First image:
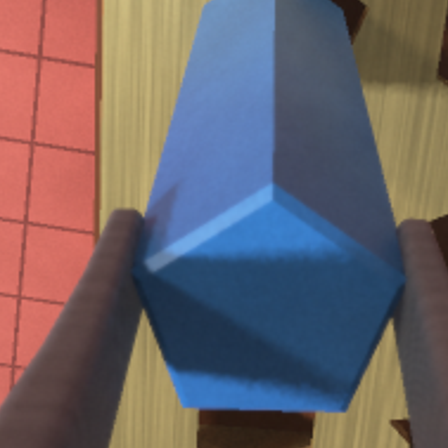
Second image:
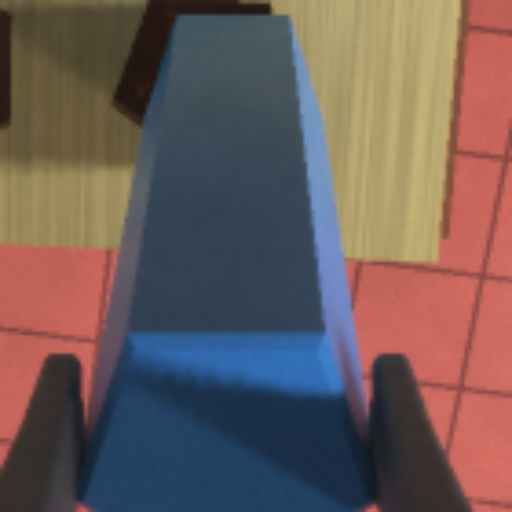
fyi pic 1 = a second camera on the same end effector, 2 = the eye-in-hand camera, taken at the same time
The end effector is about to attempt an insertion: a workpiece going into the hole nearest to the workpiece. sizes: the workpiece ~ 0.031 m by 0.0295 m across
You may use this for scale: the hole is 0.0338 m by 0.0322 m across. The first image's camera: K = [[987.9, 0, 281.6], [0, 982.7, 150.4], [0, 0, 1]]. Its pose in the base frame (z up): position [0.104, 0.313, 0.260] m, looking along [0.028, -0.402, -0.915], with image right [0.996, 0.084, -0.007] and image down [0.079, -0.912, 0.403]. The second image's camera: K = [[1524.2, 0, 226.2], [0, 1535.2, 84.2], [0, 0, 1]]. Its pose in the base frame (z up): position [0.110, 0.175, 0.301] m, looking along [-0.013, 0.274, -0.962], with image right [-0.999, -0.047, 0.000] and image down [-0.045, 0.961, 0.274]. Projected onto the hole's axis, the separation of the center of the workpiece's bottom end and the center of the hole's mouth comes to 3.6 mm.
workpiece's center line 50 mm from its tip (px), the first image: [271, 101]
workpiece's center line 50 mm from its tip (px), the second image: [231, 190]
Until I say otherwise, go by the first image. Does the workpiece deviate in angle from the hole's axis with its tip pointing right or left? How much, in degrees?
left, 1 degree
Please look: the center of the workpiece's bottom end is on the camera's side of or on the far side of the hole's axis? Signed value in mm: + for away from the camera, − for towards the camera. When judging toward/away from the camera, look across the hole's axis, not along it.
-0.3
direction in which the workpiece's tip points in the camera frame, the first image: [0.00, -0.38, 0.92]
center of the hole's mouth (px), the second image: [206, 79]
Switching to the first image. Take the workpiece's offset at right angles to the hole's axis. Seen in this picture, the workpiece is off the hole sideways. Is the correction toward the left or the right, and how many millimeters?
Toward the right, 4.7 mm
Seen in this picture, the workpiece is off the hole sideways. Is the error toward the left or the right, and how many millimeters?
Toward the left, 4.7 mm
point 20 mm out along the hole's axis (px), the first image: [293, 52]
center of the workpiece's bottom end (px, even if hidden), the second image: [233, 86]
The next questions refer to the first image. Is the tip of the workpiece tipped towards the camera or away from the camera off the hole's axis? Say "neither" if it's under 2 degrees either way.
neither
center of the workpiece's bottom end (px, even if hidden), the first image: [272, 28]
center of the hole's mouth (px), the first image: [293, 25]
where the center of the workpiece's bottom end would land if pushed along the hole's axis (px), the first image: [272, 23]
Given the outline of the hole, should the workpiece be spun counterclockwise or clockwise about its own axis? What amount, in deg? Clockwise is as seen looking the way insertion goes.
clockwise, 3 degrees
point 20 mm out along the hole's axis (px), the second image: [205, 112]
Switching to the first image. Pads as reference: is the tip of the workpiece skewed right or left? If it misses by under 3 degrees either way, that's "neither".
neither
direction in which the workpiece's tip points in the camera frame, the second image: [0.01, -0.30, 0.96]
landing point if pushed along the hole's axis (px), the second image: [233, 80]
